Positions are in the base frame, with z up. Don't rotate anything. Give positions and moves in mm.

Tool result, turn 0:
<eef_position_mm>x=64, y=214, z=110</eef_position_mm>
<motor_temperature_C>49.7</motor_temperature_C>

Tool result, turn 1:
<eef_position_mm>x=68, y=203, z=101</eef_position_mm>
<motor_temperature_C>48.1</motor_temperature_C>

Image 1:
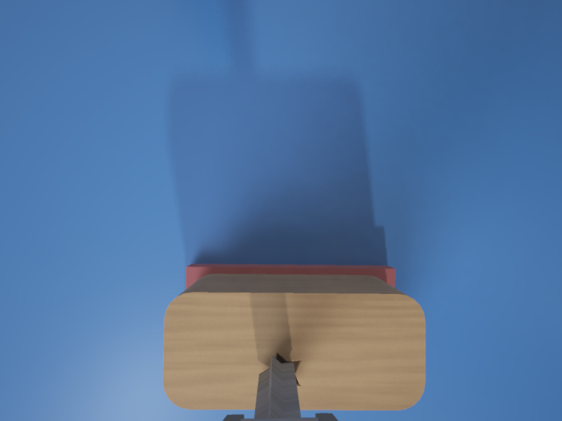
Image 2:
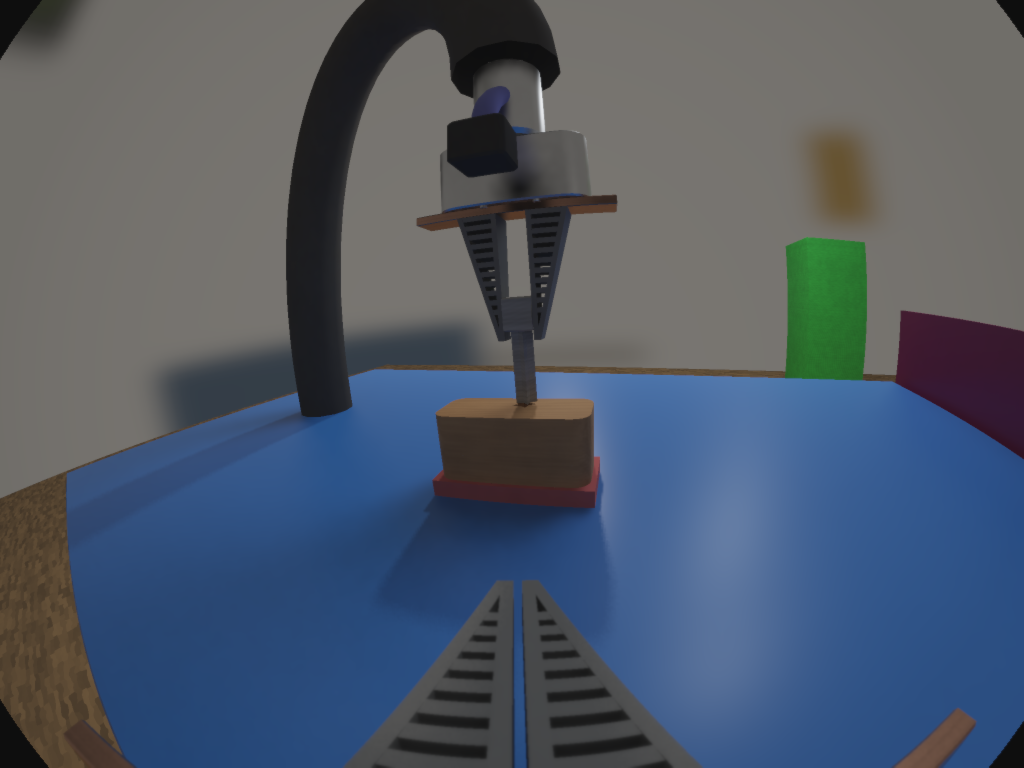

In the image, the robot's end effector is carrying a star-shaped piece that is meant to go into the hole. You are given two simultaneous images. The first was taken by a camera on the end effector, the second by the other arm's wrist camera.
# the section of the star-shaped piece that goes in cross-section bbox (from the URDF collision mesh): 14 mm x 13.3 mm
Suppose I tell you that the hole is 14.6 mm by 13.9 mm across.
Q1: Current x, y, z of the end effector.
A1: x=68, y=203, z=101
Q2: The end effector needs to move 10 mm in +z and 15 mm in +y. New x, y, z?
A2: x=68, y=218, z=111
